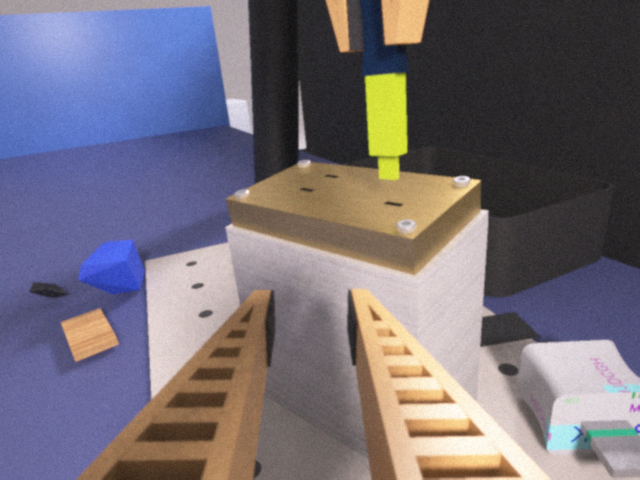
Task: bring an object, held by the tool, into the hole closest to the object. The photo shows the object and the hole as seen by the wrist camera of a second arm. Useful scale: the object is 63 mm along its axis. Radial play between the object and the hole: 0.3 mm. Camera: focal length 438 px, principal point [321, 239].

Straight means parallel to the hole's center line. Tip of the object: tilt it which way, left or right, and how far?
2° to the right
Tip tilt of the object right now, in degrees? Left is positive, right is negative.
+2°
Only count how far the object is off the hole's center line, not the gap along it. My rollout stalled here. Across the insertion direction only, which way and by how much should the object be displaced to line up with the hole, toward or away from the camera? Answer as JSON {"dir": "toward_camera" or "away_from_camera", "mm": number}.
{"dir": "away_from_camera", "mm": 2}
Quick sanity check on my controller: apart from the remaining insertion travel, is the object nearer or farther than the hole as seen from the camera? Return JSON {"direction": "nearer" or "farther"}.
{"direction": "nearer"}
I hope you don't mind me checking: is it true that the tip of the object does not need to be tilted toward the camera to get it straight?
Yes
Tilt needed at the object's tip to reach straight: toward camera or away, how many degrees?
Away, 7°
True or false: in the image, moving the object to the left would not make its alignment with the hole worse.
False
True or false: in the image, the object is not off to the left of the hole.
False
